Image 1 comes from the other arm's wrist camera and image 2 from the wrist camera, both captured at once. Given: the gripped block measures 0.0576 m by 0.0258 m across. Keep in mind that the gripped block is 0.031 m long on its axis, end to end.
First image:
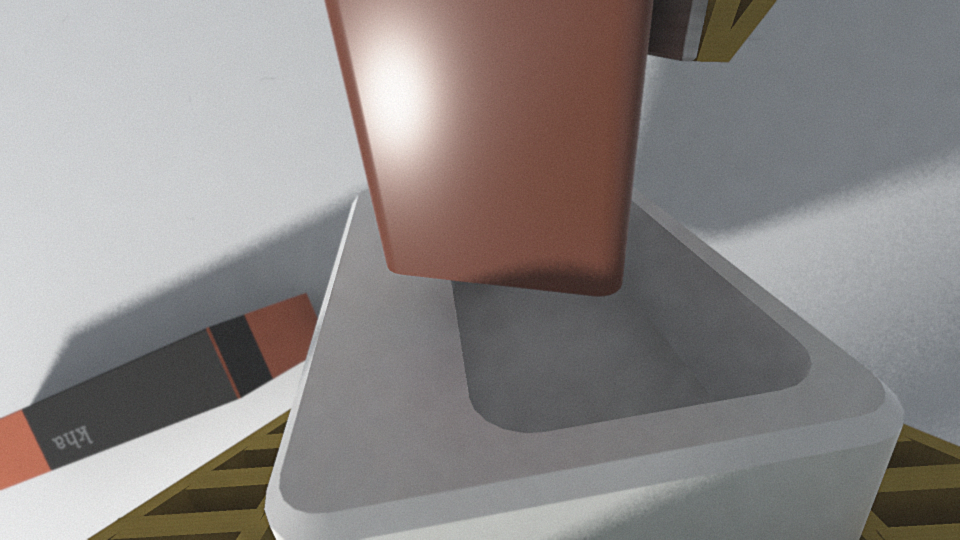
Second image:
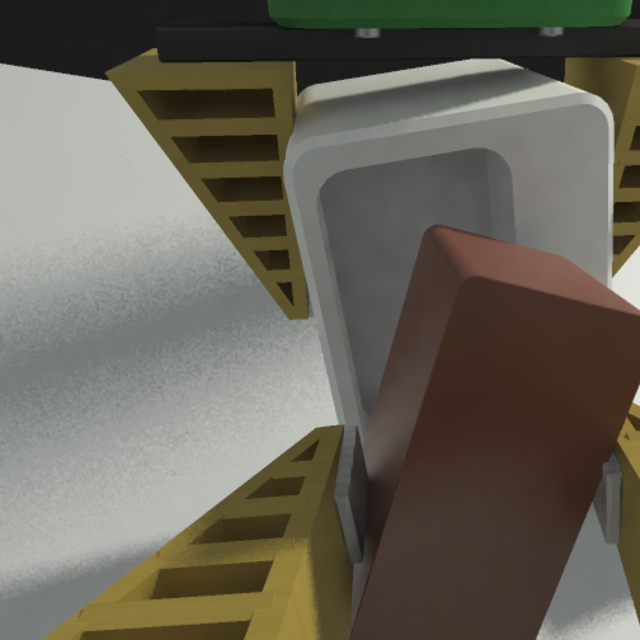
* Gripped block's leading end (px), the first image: (542, 166)
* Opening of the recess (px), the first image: (563, 253)
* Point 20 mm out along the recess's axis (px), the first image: (558, 111)
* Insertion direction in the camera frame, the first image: [0.11, 0.88, 0.46]
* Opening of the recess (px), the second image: (433, 330)
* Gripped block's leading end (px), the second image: (452, 396)
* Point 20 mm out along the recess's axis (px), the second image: (453, 391)
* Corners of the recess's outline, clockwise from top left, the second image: (309, 175), (510, 142), (528, 450), (372, 479)
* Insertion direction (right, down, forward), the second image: [-0.11, -0.43, 0.90]
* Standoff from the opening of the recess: 11 mm
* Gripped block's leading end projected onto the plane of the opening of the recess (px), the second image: (441, 363)
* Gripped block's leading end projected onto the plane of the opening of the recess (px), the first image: (546, 234)
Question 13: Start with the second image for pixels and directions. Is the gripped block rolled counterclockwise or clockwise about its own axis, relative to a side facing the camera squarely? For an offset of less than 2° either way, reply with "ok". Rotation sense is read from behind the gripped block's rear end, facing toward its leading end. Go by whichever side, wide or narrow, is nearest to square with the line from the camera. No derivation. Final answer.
Clockwise
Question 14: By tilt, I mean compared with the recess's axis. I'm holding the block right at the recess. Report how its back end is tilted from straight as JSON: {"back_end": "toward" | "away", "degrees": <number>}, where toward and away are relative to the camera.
{"back_end": "toward", "degrees": 9}
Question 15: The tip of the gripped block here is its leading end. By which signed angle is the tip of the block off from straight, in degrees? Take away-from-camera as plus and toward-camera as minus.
+9°
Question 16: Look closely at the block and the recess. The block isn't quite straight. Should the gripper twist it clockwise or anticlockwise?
anticlockwise
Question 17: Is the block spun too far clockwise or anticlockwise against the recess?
clockwise
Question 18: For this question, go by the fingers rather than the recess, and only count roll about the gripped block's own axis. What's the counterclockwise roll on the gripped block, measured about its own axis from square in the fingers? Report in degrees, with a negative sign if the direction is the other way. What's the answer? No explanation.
-23
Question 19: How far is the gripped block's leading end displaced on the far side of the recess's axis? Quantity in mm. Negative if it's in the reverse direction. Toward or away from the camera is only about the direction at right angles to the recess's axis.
+7
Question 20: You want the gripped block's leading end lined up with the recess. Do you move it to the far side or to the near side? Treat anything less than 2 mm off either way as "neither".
Near side
